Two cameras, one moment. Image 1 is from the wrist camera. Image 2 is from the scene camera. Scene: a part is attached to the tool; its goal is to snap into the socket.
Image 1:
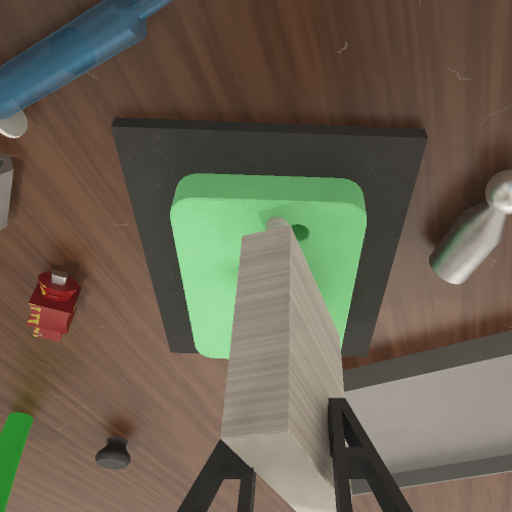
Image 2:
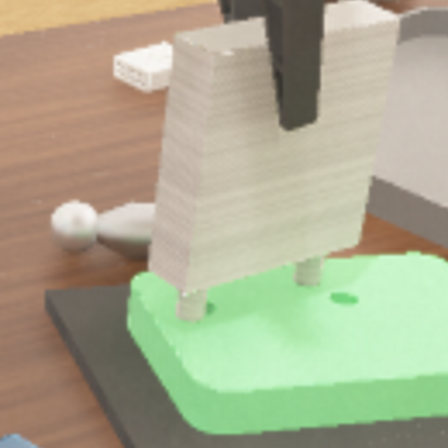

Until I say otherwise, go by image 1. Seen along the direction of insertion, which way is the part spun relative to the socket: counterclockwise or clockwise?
It's spun counterclockwise.
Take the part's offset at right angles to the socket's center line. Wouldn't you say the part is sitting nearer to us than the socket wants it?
Yes
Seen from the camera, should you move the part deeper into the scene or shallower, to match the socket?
Deeper
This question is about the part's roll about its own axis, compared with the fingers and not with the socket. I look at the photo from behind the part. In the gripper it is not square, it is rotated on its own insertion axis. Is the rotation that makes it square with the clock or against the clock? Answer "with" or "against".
with
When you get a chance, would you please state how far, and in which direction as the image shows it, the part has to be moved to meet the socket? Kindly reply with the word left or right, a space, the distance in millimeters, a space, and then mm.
left 0.8 mm
